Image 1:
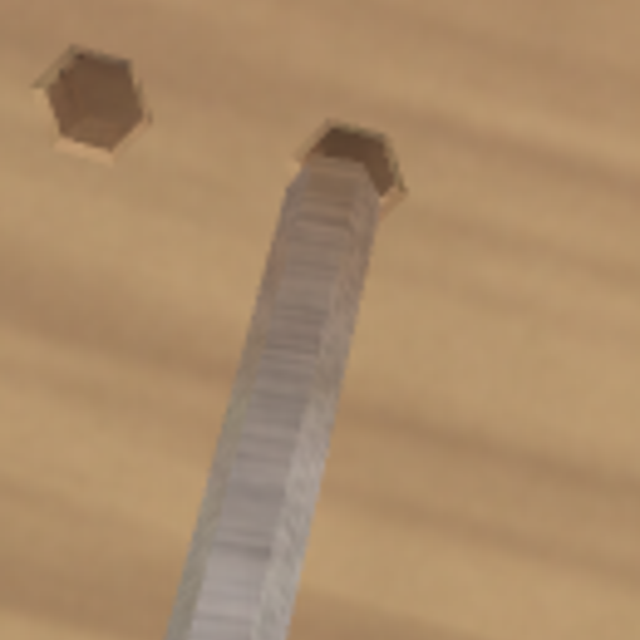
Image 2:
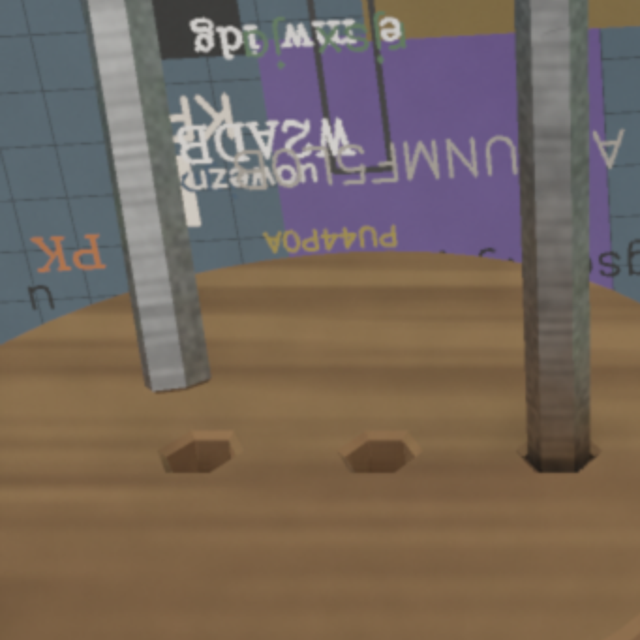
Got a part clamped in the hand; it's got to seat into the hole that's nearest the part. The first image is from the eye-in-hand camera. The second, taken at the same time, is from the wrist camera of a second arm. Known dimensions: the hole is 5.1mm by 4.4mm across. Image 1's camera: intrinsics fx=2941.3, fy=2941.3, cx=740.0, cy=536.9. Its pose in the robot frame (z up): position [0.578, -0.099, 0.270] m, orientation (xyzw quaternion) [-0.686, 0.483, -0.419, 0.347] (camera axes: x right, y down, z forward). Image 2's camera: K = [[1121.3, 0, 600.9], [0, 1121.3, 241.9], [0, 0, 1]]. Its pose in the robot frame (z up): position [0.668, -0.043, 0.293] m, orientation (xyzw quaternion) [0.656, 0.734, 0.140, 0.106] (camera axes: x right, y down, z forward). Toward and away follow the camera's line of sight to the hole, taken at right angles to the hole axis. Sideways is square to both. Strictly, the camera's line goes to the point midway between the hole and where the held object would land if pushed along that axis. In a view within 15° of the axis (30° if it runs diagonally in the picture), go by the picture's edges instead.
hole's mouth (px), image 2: (200, 450)
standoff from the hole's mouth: 6.0 mm

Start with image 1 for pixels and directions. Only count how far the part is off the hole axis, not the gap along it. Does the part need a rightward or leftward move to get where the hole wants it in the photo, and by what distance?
Leftward, 0.6 mm

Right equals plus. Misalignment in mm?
0.6 mm
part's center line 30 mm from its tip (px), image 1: (237, 589)

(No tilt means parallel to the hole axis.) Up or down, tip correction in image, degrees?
Down 17°

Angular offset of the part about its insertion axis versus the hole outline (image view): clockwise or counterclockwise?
counterclockwise
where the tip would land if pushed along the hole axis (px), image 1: (357, 160)
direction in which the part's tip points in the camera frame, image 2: [0.11, 0.99, 0.12]

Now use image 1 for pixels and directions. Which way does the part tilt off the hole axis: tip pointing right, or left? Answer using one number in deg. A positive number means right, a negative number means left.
-2

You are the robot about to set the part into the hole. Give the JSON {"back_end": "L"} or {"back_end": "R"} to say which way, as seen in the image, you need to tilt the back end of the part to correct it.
{"back_end": "L"}

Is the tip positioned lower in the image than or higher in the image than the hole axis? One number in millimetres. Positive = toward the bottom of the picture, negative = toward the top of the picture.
-0.9
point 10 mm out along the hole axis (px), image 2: (180, 327)
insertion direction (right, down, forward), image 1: [0.06, -0.36, 0.93]
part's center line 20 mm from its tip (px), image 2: (132, 96)
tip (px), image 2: (178, 385)
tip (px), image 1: (335, 191)
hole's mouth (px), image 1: (346, 178)
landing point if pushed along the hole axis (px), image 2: (191, 458)
